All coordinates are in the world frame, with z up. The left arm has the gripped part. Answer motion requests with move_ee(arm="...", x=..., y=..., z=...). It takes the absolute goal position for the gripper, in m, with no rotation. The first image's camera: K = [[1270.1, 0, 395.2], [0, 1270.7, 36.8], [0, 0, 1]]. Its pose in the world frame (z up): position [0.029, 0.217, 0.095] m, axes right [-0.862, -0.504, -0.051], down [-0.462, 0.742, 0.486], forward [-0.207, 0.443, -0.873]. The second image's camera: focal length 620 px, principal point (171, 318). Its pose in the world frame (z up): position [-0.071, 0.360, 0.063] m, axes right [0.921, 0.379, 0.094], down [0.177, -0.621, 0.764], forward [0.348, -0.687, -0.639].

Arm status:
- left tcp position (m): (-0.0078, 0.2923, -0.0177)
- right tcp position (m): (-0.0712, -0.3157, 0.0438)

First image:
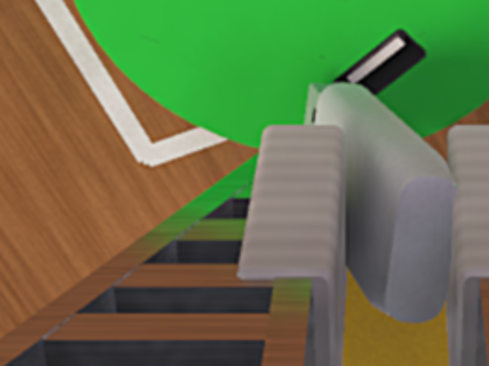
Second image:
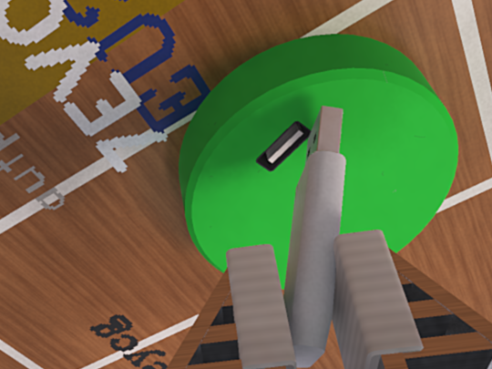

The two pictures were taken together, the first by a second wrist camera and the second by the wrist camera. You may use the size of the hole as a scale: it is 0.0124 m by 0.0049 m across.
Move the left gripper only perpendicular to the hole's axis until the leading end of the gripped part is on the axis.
move_ee(arm="left", x=-0.0111, y=0.2823, z=-0.0177)
